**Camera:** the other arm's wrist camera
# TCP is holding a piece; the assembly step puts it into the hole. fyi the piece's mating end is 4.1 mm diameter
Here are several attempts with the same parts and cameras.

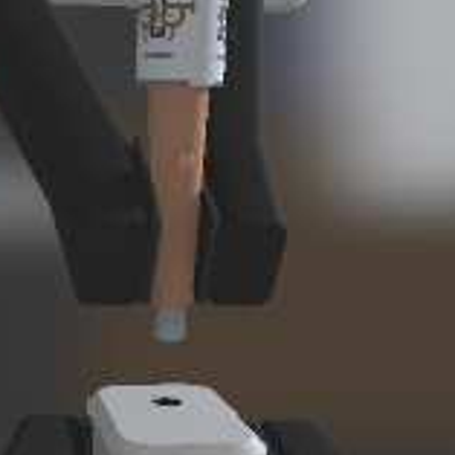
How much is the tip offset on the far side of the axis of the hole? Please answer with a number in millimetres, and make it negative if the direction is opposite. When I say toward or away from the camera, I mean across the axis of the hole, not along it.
0.0
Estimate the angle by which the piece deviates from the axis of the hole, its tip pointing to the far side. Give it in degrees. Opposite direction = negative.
0
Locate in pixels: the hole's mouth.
[167, 401]
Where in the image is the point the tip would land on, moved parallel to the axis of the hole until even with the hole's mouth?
[167, 401]

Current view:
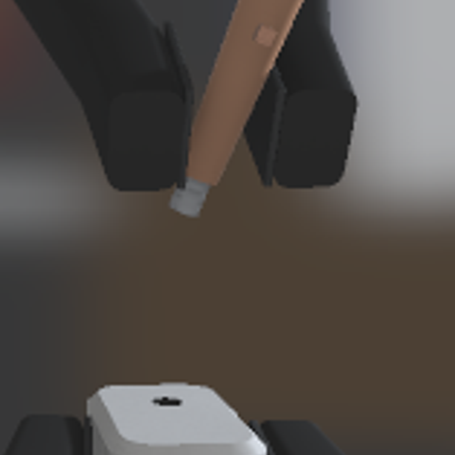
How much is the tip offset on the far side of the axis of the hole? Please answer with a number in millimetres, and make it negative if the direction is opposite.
-2.9
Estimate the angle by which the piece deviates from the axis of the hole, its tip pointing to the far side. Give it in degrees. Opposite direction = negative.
7
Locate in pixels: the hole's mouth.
[167, 401]
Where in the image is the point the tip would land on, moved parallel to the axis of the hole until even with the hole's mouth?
[175, 407]

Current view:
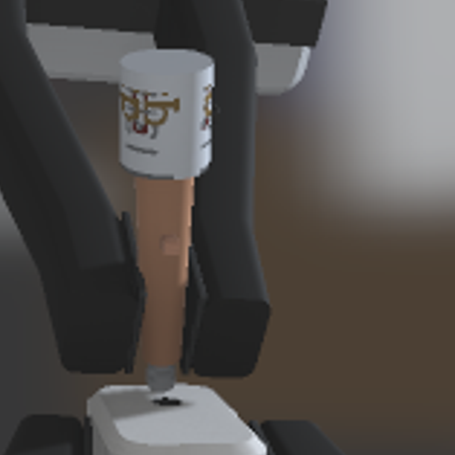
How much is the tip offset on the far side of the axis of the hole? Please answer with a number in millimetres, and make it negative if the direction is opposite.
6.2
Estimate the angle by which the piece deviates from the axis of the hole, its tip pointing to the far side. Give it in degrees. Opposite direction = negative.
18
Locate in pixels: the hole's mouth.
[167, 401]
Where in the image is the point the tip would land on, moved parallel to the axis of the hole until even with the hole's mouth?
[160, 390]

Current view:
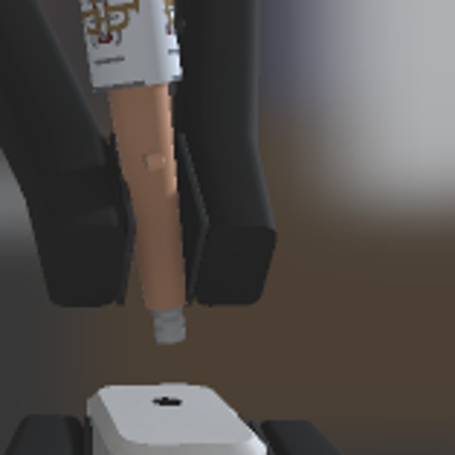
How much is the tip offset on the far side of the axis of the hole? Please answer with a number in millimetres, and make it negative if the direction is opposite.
-2.1
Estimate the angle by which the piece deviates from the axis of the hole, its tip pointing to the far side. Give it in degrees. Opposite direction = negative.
3
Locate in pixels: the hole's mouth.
[167, 401]
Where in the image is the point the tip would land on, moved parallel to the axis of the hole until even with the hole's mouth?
[168, 406]

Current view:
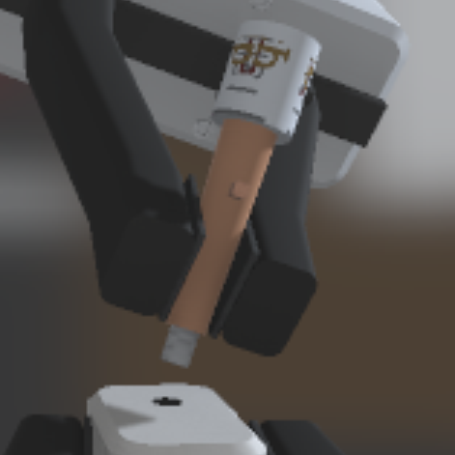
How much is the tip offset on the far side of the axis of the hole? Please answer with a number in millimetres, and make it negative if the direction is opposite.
-1.3
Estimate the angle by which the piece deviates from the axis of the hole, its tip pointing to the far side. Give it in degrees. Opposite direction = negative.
-14
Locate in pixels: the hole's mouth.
[167, 401]
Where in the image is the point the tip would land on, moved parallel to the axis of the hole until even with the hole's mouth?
[172, 404]

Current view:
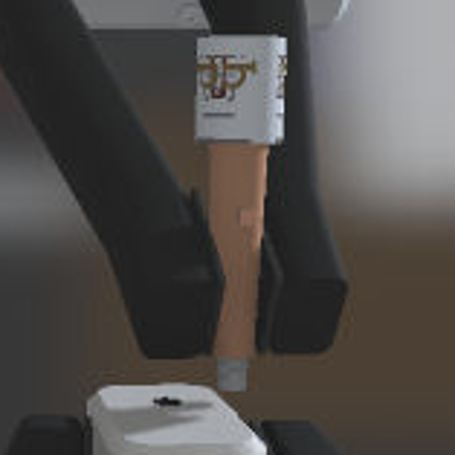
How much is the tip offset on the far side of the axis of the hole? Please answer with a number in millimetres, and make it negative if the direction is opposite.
1.9
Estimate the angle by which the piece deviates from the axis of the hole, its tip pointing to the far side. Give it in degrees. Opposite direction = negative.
1
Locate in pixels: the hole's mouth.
[167, 401]
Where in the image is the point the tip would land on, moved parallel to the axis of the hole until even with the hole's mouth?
[231, 401]

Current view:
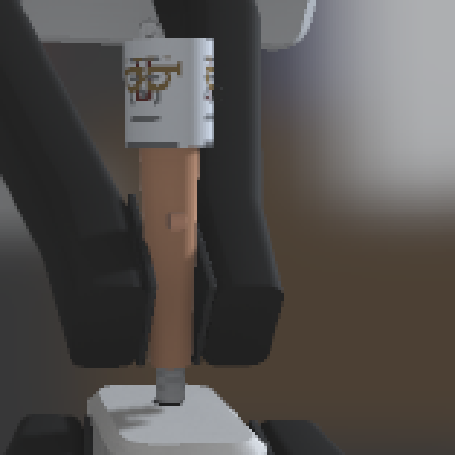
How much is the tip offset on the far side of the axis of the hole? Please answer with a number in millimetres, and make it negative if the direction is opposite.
-3.0
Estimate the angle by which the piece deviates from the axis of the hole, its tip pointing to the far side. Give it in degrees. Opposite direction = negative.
-1
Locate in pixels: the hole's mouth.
[167, 401]
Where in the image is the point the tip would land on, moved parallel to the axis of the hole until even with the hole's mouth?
[170, 407]

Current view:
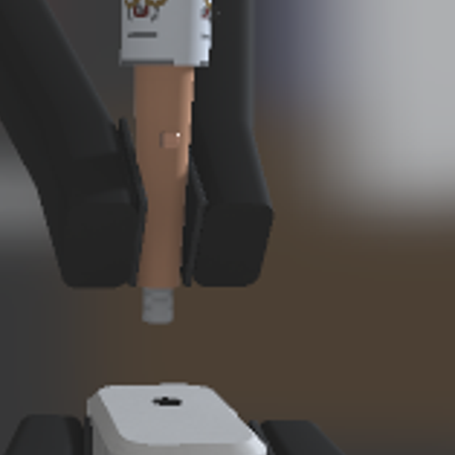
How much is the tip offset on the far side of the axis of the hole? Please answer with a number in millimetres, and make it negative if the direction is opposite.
-0.4
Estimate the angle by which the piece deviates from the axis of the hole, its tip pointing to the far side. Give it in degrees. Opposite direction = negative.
1
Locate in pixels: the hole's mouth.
[167, 401]
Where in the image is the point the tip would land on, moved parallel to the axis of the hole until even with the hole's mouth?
[154, 402]
